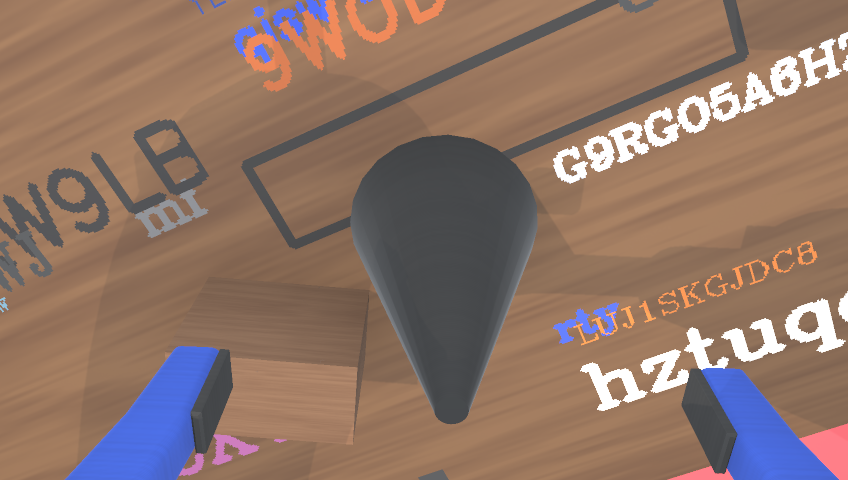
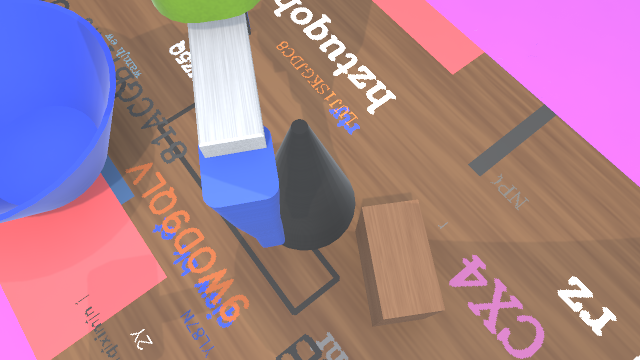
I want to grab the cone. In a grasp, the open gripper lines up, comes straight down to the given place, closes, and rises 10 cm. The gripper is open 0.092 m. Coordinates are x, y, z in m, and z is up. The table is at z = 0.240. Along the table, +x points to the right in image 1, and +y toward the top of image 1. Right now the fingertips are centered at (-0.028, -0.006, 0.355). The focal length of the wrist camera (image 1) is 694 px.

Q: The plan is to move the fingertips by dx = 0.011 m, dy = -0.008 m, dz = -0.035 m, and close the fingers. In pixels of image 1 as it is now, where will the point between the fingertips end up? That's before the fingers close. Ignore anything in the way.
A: (497, 319)

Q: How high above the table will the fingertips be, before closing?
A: 0.080 m

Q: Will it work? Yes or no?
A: No

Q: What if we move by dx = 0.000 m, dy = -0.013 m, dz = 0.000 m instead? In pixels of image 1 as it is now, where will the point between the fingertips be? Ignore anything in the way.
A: (458, 425)

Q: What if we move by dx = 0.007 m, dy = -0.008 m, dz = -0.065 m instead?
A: (475, 262)

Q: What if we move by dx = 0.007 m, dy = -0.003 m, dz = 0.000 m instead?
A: (491, 390)

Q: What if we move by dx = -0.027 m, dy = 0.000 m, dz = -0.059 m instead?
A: (354, 245)

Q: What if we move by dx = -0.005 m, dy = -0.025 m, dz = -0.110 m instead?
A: (431, 245)
